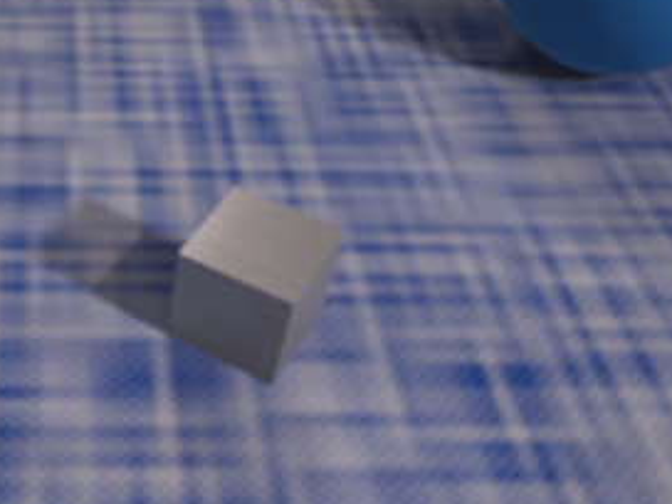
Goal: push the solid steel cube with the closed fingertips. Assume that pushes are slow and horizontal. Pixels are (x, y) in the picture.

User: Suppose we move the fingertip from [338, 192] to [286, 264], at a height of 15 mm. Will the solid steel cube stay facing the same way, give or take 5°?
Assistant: No

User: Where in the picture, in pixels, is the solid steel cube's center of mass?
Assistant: [253, 284]

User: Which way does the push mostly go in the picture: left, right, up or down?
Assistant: down
